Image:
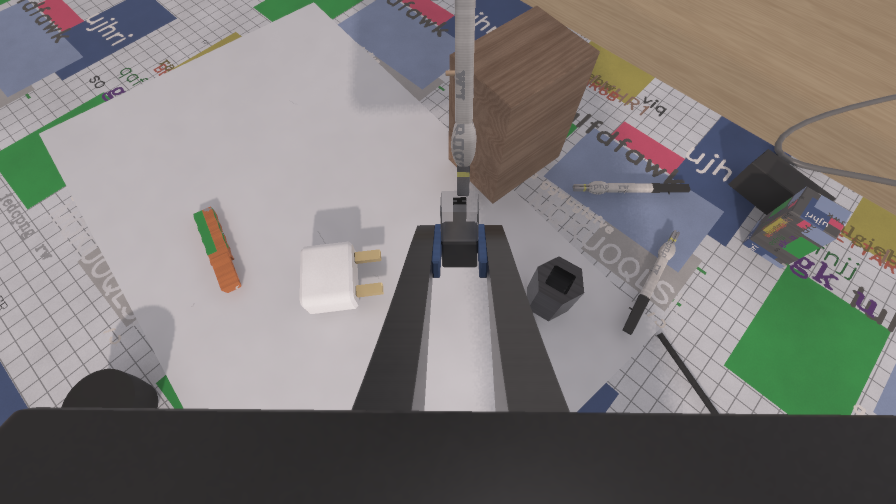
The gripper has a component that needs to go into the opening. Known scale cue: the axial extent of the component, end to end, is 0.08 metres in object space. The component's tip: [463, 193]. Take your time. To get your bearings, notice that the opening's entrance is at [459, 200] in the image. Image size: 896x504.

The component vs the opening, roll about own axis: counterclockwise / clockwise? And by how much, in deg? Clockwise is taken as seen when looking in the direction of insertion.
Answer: Hard to tell from this view: somewhere between 8° clockwise and 28° counterclockwise. I'd look again from closer, or from another side.
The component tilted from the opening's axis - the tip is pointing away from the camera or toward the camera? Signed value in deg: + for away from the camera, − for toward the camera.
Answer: -2
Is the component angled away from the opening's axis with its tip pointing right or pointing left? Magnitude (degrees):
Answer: 0°
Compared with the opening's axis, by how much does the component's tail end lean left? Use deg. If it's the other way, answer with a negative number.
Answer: 0
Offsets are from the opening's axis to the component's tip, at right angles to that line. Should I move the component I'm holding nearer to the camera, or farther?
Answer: I should move it nearer.
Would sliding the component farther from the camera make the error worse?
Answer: Yes
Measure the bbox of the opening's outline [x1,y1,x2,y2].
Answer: [452, 197, 466, 204]
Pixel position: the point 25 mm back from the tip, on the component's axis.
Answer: [464, 115]
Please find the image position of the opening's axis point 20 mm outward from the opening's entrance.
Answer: [459, 141]
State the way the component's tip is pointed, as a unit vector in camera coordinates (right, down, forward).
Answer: [0.02, 0.79, 0.62]
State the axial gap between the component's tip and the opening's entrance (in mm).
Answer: 1.4
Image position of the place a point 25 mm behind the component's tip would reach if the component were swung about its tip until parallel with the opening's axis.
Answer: [463, 116]
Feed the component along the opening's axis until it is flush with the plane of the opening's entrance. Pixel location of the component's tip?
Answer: [463, 197]
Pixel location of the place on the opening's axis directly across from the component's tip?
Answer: [459, 197]
